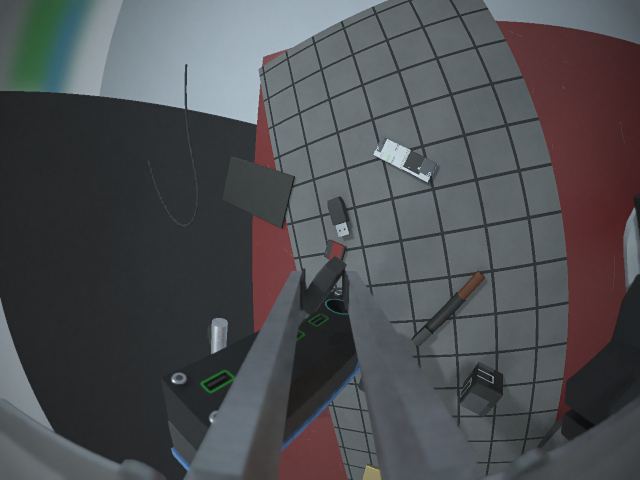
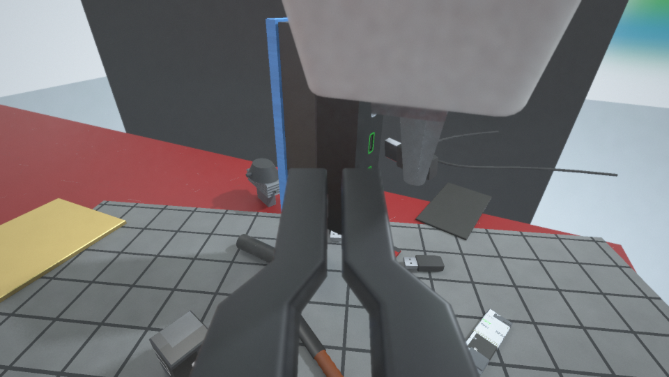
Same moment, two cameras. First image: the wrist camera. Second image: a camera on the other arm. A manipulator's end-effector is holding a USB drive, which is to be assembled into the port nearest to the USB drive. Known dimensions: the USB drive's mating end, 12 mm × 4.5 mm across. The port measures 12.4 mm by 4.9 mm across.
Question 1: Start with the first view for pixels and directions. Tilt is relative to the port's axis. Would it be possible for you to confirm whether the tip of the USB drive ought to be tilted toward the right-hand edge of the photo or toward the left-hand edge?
It ought to be tilted toward the right-hand edge.
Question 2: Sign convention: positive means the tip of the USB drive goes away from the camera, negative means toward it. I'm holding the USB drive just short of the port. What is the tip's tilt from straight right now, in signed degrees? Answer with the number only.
9
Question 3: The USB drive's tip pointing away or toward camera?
away
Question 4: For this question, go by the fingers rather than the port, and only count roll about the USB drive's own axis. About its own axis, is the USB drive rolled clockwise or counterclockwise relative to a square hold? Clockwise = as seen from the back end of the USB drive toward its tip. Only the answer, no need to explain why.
Clockwise
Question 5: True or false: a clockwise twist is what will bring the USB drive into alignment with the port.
True
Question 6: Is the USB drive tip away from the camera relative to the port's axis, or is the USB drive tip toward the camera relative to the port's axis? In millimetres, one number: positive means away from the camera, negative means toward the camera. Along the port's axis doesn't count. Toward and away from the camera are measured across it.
-2.2
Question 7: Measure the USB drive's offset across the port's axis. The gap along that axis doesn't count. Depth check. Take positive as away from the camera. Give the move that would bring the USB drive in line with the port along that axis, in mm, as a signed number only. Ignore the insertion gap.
+2.2
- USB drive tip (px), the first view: [299, 319]
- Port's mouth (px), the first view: [293, 336]
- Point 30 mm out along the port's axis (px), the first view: [304, 287]
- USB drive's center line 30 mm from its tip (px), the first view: [328, 276]
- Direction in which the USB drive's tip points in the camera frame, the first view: [-0.47, 0.79, 0.41]
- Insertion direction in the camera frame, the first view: [-0.22, 0.93, 0.28]
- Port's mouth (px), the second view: [371, 143]
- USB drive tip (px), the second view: [387, 147]
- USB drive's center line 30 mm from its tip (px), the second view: [424, 164]
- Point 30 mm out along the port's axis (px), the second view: [413, 154]
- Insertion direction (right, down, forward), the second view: [-0.82, -0.31, 0.47]
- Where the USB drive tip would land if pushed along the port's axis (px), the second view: [369, 142]
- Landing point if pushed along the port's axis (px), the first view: [294, 339]
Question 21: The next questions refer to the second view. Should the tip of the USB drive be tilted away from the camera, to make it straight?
No
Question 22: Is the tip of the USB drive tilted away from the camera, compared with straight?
Yes
